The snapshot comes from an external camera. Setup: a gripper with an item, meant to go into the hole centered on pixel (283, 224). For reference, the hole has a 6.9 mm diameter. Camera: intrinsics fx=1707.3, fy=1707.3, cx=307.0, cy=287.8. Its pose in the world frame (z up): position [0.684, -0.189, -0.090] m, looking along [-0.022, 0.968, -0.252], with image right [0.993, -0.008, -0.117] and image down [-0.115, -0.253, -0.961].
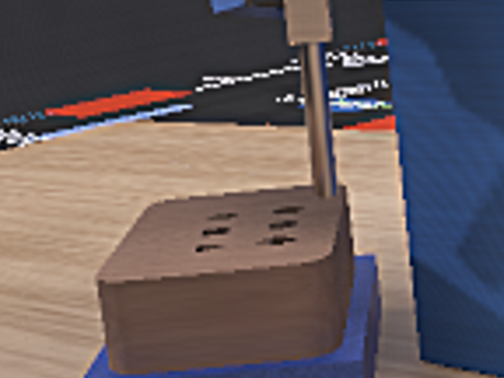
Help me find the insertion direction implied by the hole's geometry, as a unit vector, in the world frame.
[0.00, 0.00, -1.00]
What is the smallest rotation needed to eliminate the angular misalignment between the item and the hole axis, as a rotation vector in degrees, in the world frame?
[-18, -1, 0]
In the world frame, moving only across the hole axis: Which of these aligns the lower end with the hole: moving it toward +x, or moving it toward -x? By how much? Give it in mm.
-x, 10 mm
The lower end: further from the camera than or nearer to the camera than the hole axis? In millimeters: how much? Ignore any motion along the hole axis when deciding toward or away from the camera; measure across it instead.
Hard to tell from this view: somewhere between 16 mm nearer and 1 mm nearer. I'd look again from closer, or from another side.
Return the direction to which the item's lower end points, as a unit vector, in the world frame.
[-0.02, 0.31, -0.95]
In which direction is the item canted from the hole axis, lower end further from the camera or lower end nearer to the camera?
Further
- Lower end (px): [325, 191]
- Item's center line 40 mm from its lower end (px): [308, 13]
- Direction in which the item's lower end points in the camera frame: [0.09, 0.84, 0.54]
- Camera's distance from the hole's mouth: 36.4 cm
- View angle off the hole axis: 78 deg
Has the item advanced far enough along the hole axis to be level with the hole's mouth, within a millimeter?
No
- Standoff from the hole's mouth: 7 mm
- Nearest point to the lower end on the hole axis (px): [279, 190]
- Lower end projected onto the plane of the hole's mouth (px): [330, 226]
